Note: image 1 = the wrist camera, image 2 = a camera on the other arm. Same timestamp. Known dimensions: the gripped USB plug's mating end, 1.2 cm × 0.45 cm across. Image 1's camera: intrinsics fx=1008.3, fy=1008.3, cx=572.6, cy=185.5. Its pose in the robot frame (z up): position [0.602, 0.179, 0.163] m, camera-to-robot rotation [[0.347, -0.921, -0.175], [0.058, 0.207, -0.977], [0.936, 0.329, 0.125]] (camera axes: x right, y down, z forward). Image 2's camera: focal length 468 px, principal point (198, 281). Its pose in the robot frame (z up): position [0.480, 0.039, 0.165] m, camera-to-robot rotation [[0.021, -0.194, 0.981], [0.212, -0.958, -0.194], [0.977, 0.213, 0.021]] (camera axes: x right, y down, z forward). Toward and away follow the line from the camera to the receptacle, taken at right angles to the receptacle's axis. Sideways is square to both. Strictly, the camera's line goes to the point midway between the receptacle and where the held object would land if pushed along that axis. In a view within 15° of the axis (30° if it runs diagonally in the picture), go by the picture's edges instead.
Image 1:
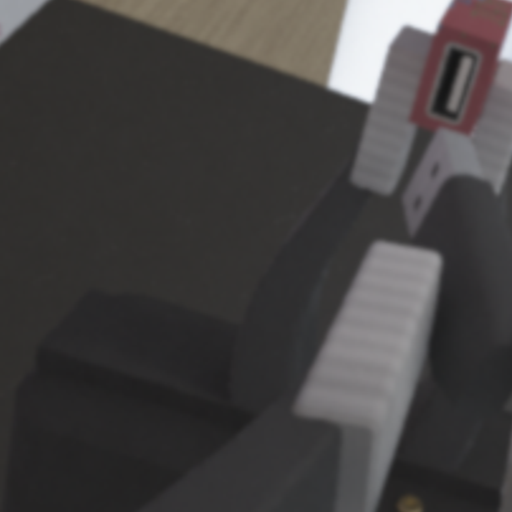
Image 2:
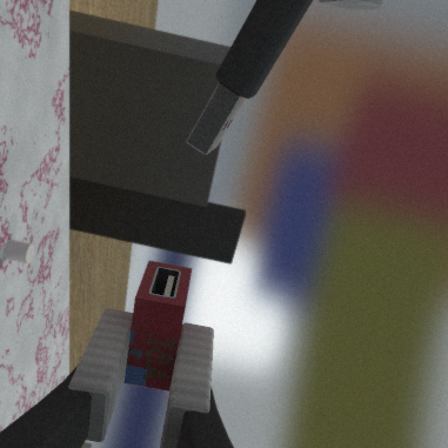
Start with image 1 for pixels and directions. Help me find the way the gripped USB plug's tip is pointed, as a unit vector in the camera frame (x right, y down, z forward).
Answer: [-0.26, -0.55, 0.79]

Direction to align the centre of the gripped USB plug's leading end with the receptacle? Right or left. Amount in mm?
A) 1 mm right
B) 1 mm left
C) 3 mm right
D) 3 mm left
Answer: D

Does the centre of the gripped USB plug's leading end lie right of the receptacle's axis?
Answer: Yes

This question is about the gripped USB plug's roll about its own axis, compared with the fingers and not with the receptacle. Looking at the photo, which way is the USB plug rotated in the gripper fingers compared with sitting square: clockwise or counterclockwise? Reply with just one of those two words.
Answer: clockwise

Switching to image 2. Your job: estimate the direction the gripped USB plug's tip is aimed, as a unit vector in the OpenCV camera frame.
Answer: [-0.50, 0.74, 0.45]

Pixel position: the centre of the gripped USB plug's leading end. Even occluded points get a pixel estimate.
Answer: (202, 144)

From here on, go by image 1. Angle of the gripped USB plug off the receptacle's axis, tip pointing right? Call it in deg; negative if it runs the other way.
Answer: -20

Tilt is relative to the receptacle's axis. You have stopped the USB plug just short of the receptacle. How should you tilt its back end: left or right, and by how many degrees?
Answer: Left, 20°

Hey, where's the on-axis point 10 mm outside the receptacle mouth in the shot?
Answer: (442, 108)

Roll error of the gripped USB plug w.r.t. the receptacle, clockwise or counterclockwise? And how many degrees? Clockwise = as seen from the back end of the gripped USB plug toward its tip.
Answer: 9° clockwise

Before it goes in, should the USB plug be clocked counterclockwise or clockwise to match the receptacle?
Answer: counterclockwise

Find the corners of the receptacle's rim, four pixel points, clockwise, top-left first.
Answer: (450, 45), (479, 55), (457, 122), (429, 112)

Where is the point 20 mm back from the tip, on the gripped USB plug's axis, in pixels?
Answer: (460, 259)

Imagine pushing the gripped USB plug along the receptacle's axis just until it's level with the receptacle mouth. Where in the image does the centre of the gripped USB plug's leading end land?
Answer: (471, 83)

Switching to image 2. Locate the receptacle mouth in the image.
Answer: (165, 281)

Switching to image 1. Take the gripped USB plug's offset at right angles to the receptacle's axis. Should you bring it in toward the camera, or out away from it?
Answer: Out away from it

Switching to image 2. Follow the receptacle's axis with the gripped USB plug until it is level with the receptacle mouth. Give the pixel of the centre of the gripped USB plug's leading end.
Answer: (178, 281)

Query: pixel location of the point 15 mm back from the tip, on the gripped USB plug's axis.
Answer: (244, 72)

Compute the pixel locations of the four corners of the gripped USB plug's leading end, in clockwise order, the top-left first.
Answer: (185, 142), (199, 134), (217, 146), (205, 156)

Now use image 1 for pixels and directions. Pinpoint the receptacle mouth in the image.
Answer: (453, 84)

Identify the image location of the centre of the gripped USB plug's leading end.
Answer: (435, 167)
